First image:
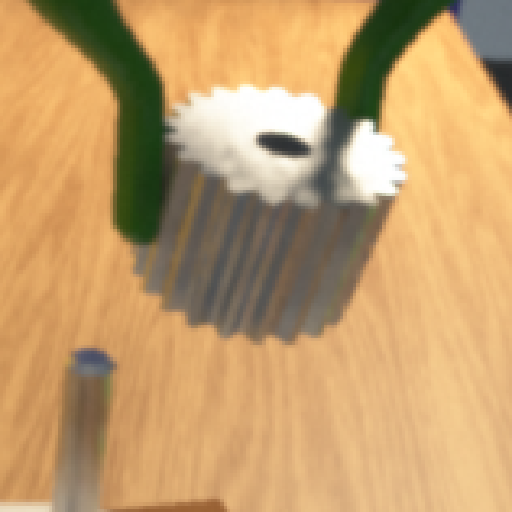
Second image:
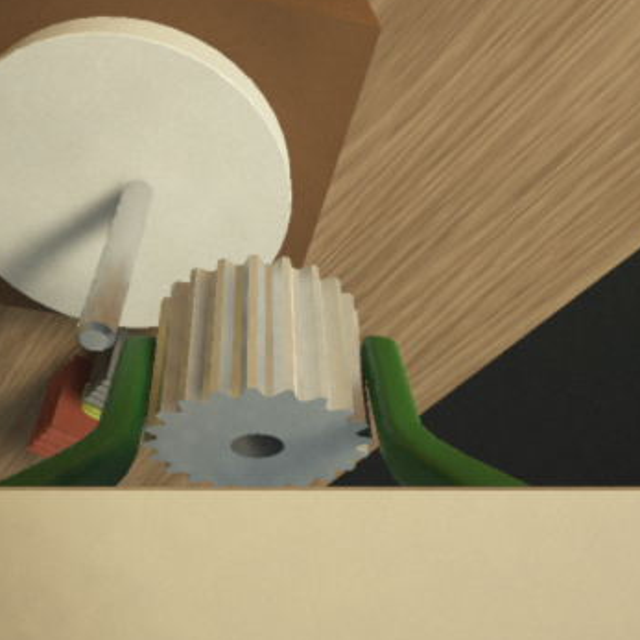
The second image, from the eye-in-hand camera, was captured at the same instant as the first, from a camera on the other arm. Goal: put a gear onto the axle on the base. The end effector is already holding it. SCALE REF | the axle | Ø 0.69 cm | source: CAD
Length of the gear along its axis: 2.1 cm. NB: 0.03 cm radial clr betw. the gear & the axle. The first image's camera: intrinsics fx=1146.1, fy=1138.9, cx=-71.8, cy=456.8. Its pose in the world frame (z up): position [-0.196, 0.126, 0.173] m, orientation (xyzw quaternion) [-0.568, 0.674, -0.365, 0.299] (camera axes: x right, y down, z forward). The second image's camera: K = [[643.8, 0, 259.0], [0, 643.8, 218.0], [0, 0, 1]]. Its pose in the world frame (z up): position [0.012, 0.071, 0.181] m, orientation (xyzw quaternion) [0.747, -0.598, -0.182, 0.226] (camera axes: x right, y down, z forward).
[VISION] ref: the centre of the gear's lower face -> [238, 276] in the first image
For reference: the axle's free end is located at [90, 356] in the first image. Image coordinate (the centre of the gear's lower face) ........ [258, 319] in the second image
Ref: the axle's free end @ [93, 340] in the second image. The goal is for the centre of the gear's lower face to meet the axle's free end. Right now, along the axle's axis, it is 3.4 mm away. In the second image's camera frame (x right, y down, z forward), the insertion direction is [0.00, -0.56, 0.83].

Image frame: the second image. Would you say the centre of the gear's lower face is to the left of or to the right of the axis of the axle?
right
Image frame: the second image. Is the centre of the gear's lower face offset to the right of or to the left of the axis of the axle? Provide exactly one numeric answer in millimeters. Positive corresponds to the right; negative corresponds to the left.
26.0
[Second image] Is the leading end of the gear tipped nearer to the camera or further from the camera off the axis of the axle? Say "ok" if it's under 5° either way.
nearer
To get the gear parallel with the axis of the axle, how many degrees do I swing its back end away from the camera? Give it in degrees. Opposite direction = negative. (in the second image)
-11.7
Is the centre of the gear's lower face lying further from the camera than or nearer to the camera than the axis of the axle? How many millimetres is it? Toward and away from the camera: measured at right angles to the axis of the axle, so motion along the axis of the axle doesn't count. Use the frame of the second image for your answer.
13.1 mm nearer
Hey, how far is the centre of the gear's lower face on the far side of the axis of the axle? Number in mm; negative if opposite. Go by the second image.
-13.1
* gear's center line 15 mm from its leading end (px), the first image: [269, 184]
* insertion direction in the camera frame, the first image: [-0.01, 0.83, 0.55]
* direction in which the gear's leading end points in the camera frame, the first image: [-0.09, 0.71, 0.70]
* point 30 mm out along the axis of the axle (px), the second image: [44, 503]
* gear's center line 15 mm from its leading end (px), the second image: [257, 405]
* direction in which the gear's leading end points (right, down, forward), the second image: [0.00, -0.72, 0.70]
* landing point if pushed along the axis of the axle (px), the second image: [258, 305]
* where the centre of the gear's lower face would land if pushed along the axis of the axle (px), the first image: [234, 297]
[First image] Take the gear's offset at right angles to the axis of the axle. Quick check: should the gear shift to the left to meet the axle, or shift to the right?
It should shift to the left.
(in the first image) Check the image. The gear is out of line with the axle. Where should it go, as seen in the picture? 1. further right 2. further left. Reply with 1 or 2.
2
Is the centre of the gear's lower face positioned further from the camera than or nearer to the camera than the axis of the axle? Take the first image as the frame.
further
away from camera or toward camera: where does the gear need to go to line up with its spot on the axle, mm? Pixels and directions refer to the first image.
toward camera, 22.9 mm
